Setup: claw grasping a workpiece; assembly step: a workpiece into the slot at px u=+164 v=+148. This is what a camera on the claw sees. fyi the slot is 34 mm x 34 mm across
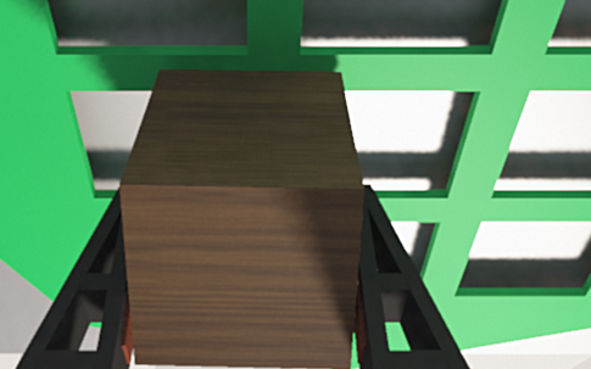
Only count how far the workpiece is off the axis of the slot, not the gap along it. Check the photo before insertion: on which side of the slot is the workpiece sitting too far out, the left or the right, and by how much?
The right, 17 mm
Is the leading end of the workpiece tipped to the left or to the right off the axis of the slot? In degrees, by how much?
3° right
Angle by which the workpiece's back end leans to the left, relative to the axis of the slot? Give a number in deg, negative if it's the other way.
+3
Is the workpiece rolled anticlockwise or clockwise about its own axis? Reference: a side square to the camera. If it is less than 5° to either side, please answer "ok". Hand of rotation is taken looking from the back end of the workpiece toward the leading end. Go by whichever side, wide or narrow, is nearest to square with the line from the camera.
ok
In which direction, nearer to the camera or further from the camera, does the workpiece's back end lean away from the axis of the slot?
Nearer
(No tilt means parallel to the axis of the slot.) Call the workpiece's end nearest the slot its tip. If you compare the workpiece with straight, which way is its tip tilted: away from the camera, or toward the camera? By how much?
Away from the camera, 19 degrees
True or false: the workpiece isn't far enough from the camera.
True
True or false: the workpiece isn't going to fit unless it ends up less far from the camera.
False
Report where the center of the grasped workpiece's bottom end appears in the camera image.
[250, 148]
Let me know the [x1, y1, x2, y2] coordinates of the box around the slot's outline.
[65, 91, 249, 198]
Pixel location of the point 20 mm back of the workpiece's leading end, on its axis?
[246, 214]
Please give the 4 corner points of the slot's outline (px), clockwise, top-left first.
[65, 91], [248, 91], [249, 198], [93, 198]
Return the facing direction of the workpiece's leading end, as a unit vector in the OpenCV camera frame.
[0.02, -0.38, 0.92]
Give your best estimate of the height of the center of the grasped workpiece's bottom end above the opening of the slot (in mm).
6
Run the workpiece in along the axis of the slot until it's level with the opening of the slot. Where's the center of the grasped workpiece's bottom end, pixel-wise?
[250, 124]
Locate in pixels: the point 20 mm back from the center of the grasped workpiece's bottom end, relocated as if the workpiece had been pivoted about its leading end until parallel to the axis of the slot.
[249, 242]
